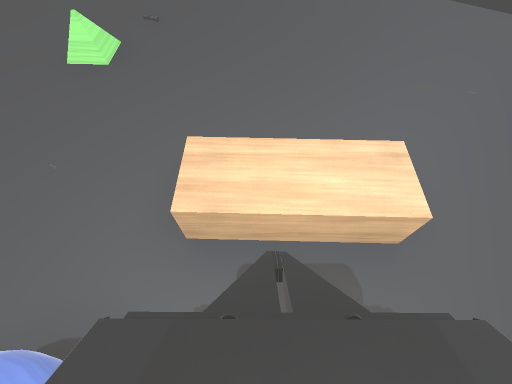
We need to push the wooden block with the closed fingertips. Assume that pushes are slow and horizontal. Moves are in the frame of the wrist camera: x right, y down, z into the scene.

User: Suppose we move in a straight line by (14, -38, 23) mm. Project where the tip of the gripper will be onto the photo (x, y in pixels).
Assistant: (297, 182)

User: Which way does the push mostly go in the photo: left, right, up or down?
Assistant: up

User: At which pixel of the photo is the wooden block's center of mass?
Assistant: (293, 190)

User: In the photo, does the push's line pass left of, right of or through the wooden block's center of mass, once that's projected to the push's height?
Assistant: Through it

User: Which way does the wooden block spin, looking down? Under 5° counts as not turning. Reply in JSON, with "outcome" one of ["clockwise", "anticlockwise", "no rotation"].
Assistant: {"outcome": "no rotation"}

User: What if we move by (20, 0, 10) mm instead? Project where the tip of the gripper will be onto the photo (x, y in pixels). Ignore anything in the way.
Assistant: (311, 252)

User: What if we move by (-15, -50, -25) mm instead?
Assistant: (241, 146)

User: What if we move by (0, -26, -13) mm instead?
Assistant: (277, 205)

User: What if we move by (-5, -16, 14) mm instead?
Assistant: (264, 220)

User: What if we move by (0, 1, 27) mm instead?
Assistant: (272, 247)

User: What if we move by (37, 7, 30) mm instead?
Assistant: (333, 256)

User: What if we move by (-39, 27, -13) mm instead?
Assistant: (187, 325)
